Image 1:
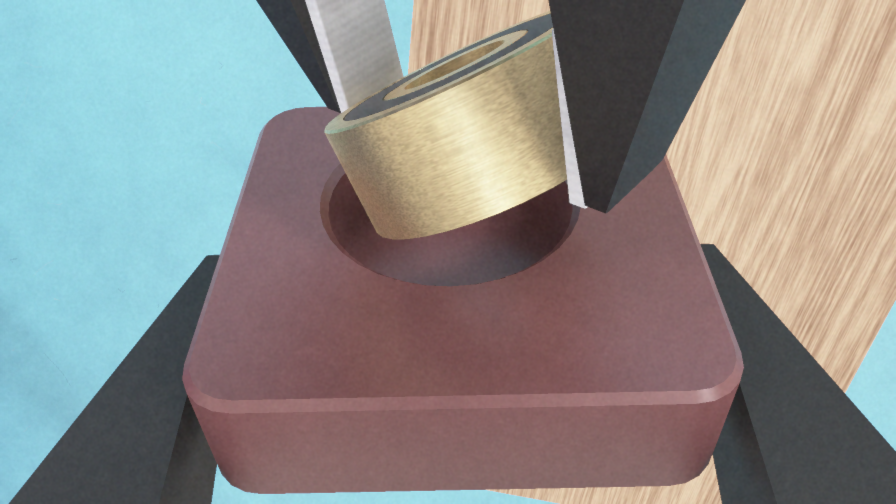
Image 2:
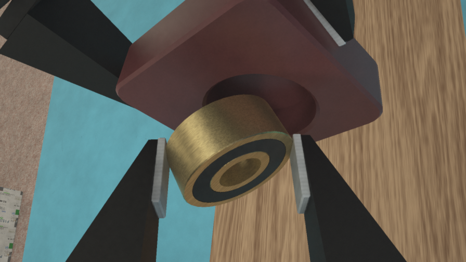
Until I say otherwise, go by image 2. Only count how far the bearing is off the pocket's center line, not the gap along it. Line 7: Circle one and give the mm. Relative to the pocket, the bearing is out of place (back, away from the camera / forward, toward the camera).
Forward, toward the camera, 1.8 mm
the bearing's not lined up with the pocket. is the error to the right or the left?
to the left
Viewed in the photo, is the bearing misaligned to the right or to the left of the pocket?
Left
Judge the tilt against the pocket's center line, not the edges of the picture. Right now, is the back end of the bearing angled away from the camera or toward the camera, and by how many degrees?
Toward the camera, 4 degrees
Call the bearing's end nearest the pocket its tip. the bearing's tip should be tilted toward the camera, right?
yes
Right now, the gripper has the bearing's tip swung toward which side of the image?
Left
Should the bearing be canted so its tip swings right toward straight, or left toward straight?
Right
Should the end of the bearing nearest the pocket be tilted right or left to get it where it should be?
right
